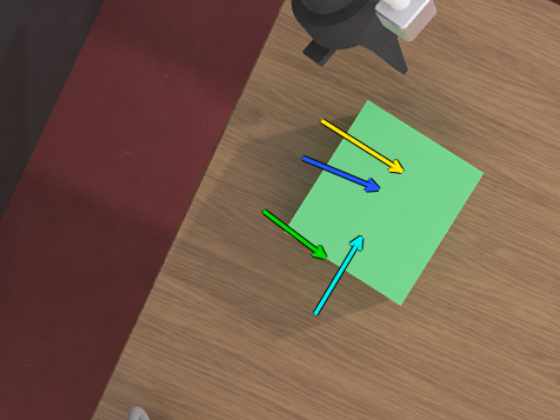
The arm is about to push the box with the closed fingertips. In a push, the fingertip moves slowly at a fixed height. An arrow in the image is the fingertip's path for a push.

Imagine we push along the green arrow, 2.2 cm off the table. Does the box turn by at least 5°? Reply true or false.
true
